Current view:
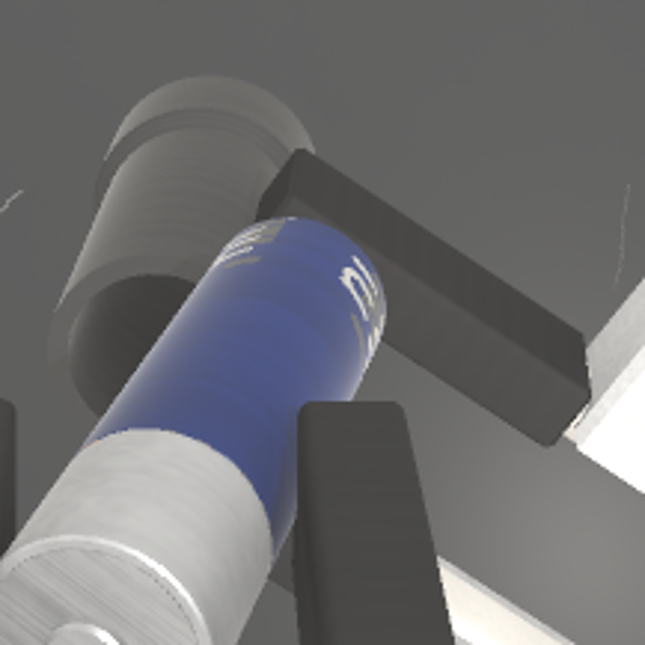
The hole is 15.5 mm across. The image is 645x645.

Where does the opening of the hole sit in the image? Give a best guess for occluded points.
[158, 358]
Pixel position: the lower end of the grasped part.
[298, 300]
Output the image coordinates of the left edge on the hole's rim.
[69, 337]
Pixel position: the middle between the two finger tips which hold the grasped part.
[156, 486]
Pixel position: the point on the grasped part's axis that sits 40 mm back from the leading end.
[144, 561]
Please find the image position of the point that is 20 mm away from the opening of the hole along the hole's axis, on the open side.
[122, 475]
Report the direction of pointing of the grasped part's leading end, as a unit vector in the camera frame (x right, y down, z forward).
[0.23, -0.27, 0.93]
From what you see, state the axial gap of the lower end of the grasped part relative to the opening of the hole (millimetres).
9 mm
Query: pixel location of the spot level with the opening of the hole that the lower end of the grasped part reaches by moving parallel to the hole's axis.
[305, 254]
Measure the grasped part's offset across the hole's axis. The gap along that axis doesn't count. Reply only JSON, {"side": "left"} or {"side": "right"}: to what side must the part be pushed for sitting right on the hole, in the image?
{"side": "left"}
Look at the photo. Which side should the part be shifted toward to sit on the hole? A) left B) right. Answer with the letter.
A
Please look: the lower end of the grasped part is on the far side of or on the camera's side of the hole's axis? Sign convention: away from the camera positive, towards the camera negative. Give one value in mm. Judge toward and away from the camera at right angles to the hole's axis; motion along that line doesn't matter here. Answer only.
-12
